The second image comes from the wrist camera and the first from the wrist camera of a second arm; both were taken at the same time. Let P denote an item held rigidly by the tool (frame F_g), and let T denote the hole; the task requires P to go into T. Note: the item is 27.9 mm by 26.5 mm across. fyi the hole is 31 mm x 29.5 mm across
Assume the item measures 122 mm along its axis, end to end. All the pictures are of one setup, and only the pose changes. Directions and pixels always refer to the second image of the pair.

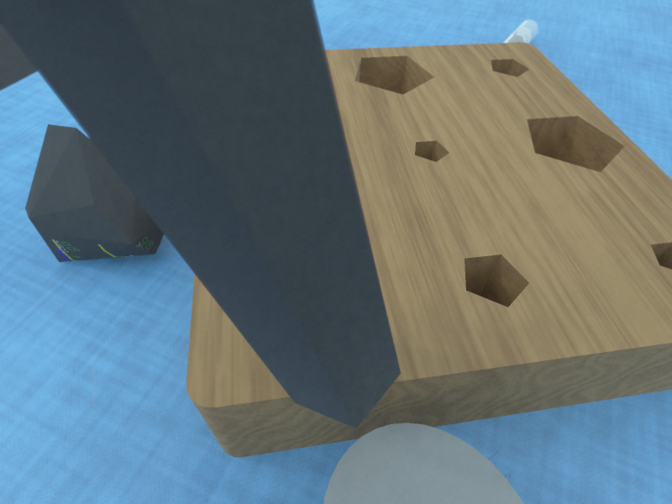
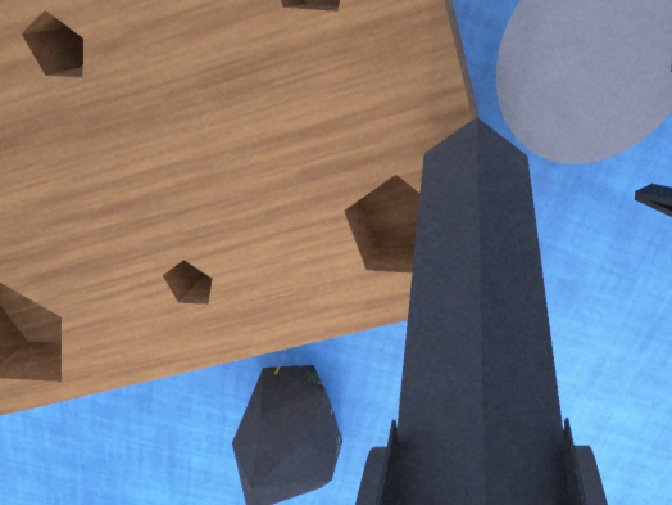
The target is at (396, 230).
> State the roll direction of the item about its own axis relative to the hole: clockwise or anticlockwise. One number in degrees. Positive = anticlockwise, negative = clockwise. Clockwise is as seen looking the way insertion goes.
2
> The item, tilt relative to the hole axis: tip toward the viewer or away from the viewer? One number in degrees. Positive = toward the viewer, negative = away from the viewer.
14
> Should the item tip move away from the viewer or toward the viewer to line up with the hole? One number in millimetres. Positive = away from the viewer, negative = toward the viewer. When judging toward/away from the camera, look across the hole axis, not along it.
24

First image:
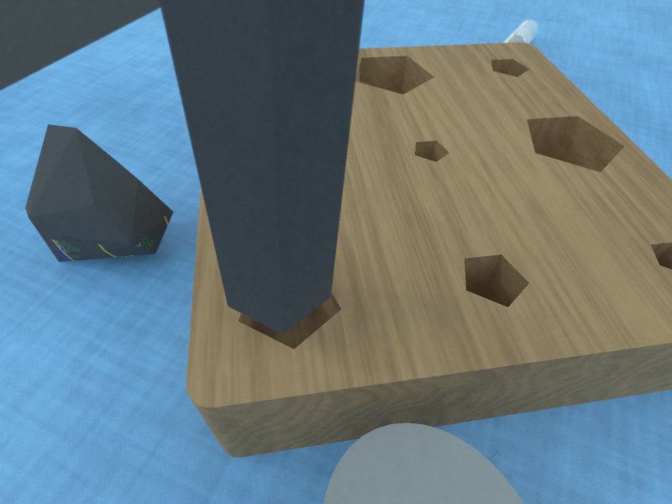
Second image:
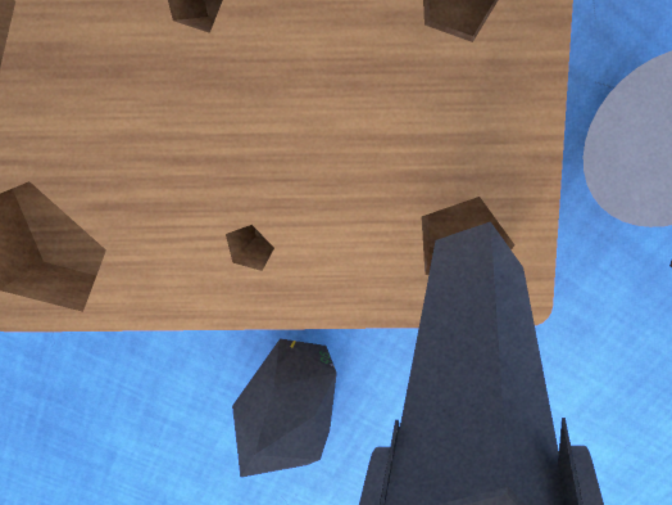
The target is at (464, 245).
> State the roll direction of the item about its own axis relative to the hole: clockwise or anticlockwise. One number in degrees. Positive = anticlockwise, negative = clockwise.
0
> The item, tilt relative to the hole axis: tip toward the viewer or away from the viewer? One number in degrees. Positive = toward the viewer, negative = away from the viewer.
-2
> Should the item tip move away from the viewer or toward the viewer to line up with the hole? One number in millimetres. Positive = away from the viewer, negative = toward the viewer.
-2

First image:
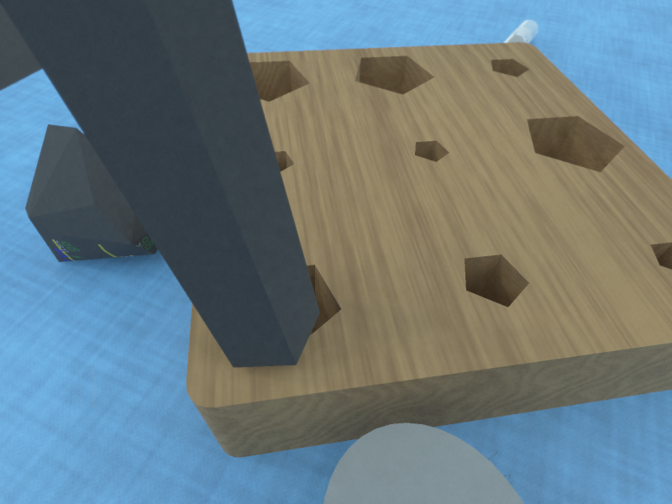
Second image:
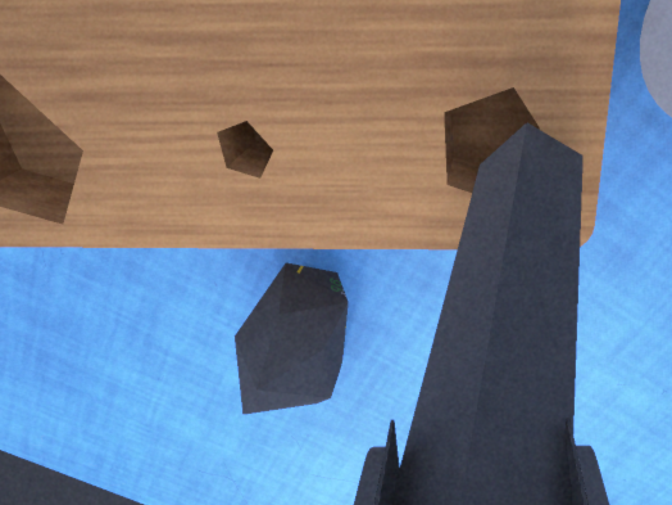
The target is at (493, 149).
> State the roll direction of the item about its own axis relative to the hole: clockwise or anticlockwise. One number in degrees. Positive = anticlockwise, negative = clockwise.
25
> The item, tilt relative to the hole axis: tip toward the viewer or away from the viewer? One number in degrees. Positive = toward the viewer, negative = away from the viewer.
9
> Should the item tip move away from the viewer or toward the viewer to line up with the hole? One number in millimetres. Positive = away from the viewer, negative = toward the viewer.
-6

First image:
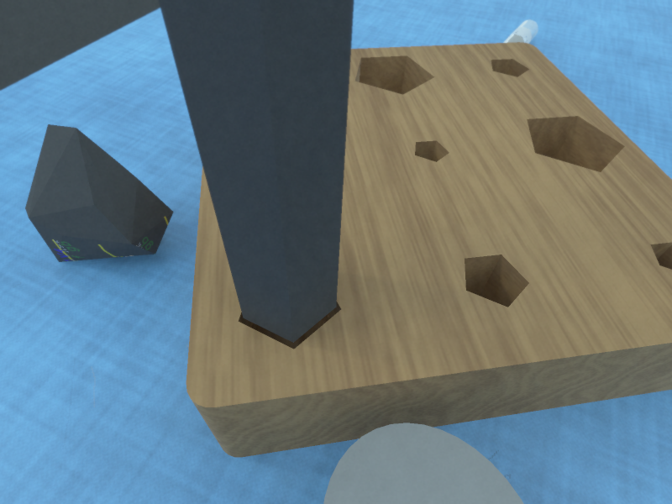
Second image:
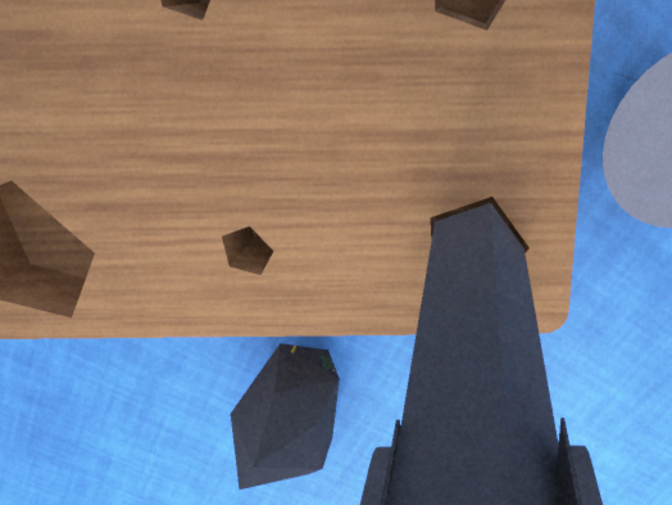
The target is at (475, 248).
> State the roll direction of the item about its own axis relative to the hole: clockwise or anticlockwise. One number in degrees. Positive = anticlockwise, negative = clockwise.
0
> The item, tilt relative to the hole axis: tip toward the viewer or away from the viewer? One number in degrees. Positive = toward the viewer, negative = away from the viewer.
0
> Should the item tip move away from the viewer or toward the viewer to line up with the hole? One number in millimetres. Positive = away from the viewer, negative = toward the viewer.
0

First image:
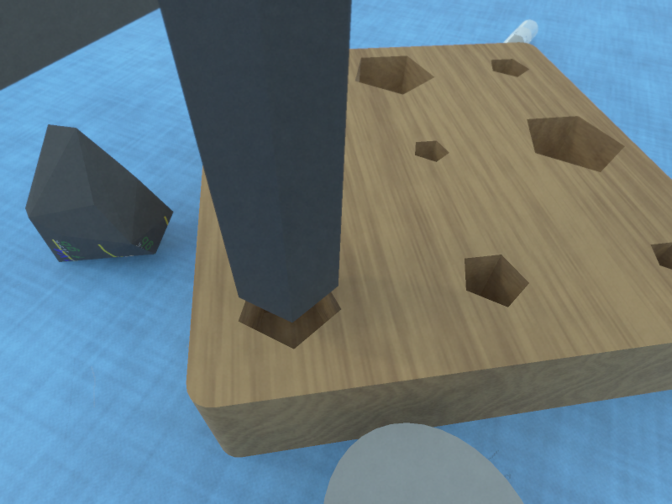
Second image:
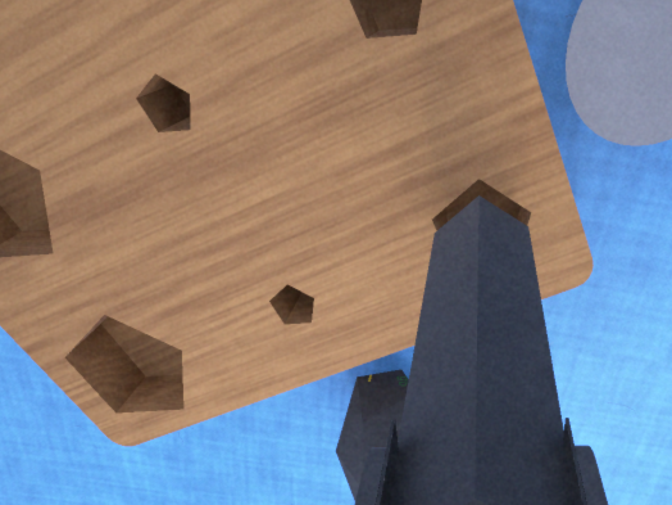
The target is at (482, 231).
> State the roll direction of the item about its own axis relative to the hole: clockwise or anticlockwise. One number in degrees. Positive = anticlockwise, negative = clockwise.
0
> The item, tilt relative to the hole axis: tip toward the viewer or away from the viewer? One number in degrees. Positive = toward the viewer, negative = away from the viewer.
1
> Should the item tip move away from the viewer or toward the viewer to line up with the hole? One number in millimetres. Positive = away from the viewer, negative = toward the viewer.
0

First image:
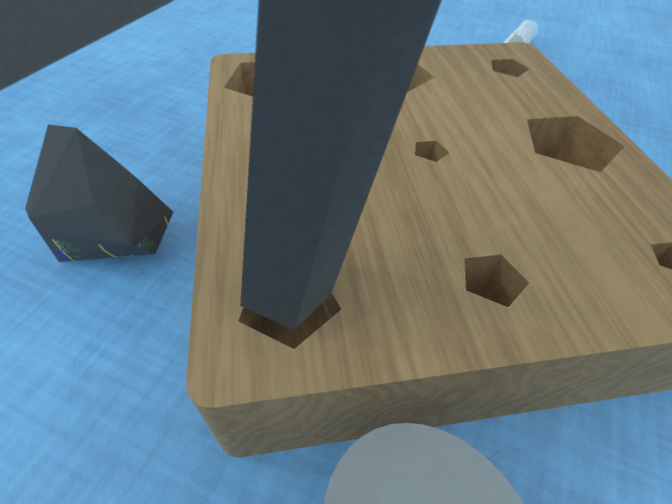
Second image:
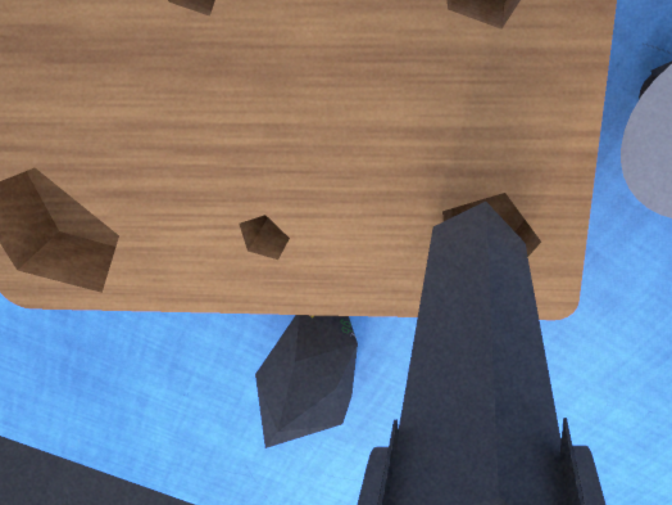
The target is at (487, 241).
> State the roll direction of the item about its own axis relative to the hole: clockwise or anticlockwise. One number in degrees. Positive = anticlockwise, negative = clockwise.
7
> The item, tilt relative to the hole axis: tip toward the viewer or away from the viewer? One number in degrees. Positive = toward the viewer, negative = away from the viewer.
-10
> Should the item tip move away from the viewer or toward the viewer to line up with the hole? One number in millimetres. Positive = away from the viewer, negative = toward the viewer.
-1
